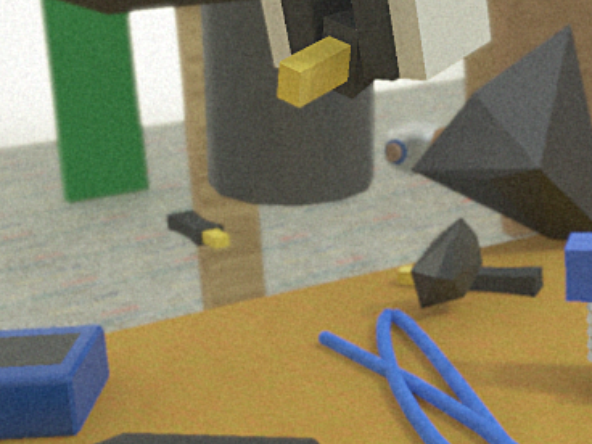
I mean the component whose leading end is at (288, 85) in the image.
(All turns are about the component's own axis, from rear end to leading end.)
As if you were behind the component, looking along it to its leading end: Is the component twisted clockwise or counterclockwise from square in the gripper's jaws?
counterclockwise

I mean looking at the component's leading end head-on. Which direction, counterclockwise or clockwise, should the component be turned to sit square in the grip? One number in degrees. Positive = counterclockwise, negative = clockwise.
18

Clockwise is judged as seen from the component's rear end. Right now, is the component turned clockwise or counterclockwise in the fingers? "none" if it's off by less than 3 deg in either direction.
counterclockwise

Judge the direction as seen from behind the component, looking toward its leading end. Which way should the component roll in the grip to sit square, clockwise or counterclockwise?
clockwise
